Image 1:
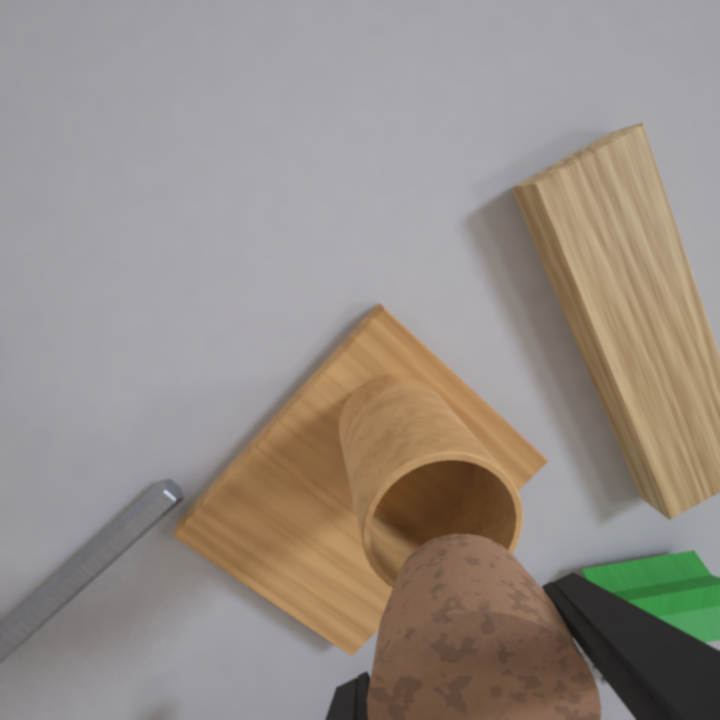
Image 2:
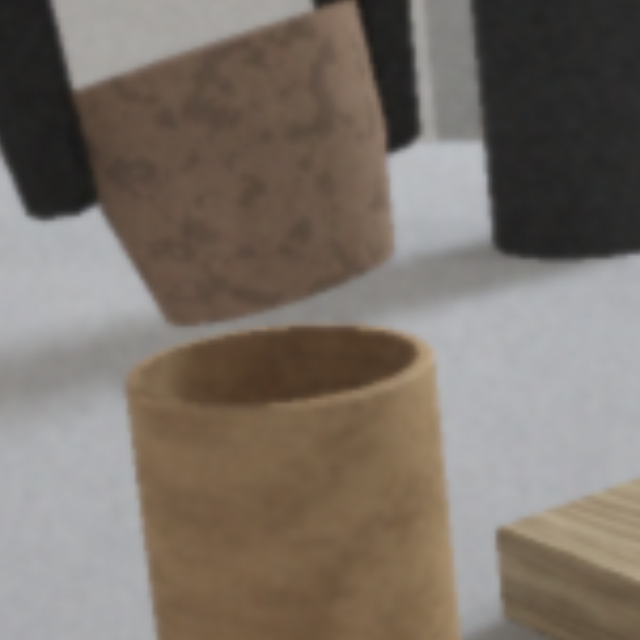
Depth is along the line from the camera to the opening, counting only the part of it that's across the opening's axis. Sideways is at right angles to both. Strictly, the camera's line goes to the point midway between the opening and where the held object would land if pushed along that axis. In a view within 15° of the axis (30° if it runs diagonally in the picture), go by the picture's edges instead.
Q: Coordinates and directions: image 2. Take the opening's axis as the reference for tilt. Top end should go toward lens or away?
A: toward
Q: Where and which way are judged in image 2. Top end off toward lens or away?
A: away
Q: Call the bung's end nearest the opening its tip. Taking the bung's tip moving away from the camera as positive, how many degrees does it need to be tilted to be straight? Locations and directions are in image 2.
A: 2°
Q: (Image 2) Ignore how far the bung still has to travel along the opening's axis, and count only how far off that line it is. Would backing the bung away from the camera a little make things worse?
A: No
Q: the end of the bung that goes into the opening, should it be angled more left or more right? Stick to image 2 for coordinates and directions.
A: left
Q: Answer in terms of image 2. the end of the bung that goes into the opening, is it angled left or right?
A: right
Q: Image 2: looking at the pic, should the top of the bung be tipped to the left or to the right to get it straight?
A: right
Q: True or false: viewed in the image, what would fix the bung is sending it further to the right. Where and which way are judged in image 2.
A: False
